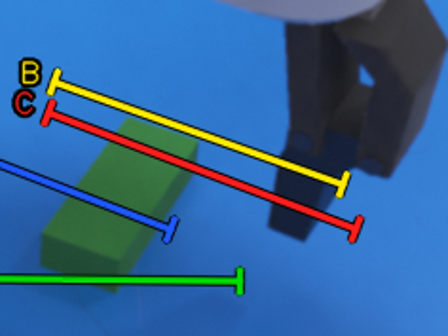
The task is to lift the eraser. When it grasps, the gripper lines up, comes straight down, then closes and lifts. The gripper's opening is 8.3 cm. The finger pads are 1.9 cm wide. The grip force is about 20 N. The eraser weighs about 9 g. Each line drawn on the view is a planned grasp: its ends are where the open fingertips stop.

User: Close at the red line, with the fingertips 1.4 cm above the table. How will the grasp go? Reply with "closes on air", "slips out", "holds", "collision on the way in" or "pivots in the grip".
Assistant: closes on air
